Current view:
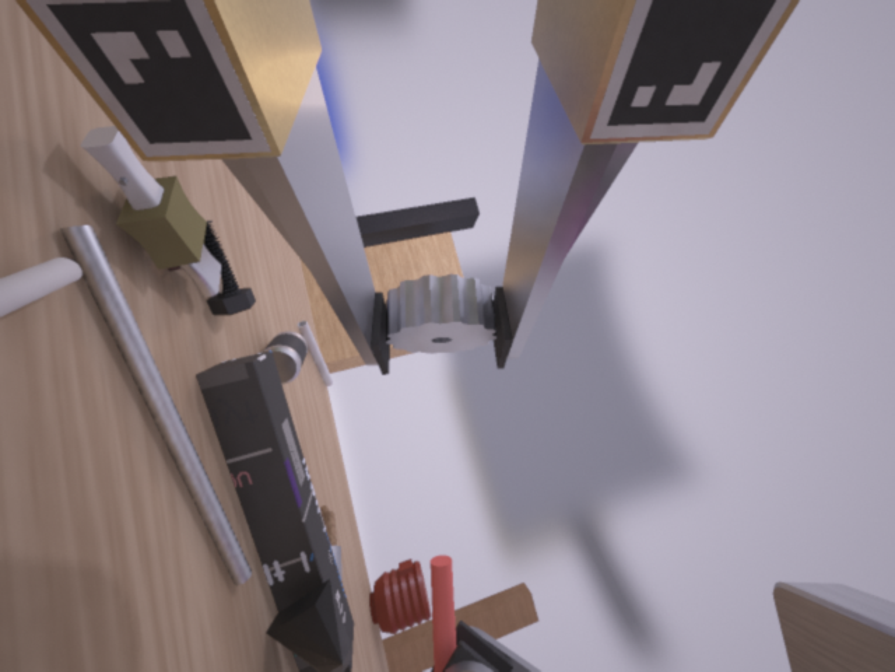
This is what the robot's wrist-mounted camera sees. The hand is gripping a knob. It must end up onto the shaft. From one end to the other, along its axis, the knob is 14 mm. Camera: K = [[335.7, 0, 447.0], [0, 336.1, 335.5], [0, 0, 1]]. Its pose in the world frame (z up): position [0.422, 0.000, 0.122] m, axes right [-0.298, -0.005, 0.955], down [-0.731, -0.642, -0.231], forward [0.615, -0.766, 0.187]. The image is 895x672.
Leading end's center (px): (441, 340)
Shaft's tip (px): (441, 560)
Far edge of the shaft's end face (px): (441, 555)
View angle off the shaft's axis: 65 deg
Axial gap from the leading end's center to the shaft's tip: 65.2 mm

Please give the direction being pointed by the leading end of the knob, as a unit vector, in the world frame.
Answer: [-0.89, -0.39, -0.22]

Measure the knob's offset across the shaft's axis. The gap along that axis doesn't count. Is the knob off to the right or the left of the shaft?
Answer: It's off to the right.

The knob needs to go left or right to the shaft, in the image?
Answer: Left

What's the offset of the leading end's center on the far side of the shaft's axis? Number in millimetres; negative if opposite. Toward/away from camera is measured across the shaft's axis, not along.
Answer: -1.0

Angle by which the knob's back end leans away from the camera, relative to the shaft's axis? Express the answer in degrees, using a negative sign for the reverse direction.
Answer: +8

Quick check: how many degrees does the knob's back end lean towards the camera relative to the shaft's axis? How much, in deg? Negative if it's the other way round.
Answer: -8

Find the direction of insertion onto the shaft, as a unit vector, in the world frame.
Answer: [-0.83, -0.51, -0.21]

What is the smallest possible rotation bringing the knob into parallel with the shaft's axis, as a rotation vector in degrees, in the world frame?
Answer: [-2, 0, 8]
